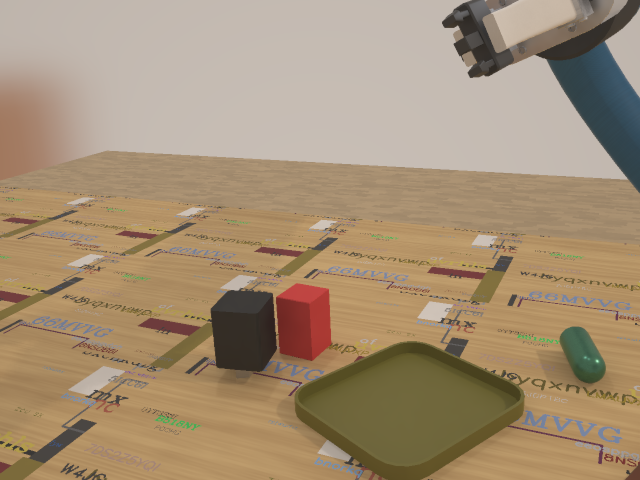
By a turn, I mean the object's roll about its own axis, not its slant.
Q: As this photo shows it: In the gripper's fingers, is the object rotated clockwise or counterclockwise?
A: counterclockwise
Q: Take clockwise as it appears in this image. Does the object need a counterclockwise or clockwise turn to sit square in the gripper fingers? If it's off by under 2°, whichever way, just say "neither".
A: clockwise
